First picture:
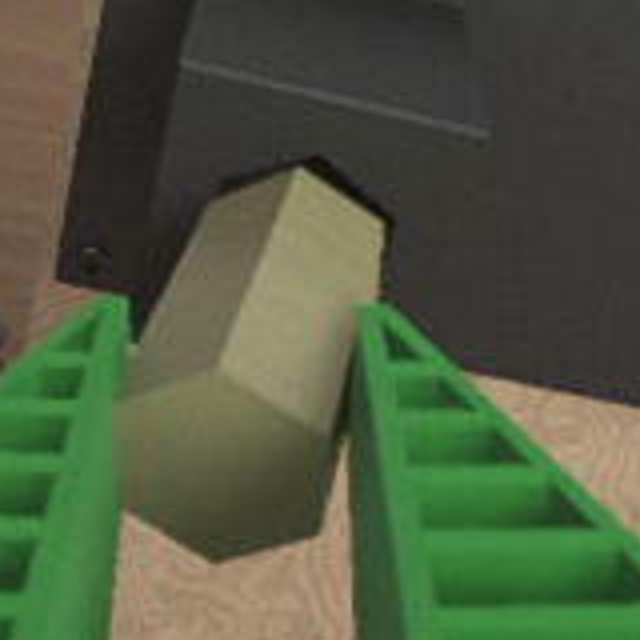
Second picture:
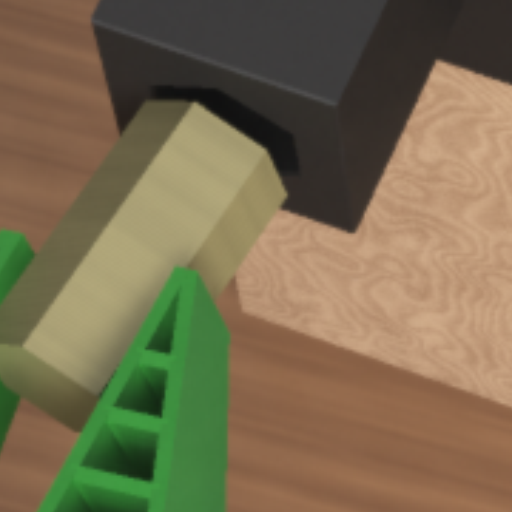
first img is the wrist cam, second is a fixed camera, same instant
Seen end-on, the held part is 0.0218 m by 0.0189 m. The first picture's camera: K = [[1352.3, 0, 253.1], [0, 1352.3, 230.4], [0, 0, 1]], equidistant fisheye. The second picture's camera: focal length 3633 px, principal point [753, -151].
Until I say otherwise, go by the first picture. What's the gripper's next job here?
Swing the held part's back end 8° to the right, pivoting on its leading end. Roll it 11° clockwise, as seen from its back end. Then slide it straight in.
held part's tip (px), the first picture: [293, 256]
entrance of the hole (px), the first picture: [294, 244]
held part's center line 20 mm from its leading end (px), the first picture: [257, 357]
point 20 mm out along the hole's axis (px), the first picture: [287, 348]
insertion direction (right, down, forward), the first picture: [0.06, -0.50, 0.86]
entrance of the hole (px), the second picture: [225, 131]
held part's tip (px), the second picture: [216, 148]
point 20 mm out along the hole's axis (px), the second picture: [159, 263]
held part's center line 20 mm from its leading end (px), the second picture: [130, 272]
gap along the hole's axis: 2.6 mm
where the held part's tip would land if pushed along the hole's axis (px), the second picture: [225, 131]
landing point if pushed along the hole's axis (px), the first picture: [294, 244]
